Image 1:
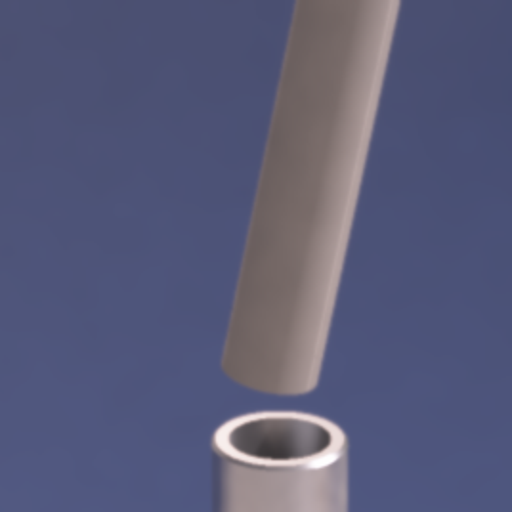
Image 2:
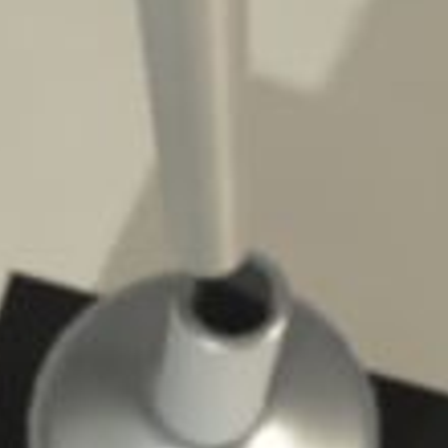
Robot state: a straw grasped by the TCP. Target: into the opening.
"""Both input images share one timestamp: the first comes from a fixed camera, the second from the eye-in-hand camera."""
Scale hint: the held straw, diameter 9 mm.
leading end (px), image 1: [269, 373]
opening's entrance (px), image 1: [279, 438]
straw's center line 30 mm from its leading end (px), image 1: [332, 72]
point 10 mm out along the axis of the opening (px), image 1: [280, 341]
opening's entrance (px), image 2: [232, 297]
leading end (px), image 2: [209, 237]
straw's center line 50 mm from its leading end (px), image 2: [198, 85]
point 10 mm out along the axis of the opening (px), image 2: [241, 260]
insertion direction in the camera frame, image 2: [0.07, 0.26, 0.96]
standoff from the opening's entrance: 8.7 mm
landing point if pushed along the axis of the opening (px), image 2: [202, 270]
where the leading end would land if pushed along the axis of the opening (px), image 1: [268, 458]
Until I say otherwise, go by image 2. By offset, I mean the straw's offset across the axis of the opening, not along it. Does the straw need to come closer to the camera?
Yes.
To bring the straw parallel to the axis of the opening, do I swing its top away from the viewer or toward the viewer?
away
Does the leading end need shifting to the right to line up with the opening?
yes
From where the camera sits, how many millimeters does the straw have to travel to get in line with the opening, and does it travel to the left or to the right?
3.9 mm, to the right
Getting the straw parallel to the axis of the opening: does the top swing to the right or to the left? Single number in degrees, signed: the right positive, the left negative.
4
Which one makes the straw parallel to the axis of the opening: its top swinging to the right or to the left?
right
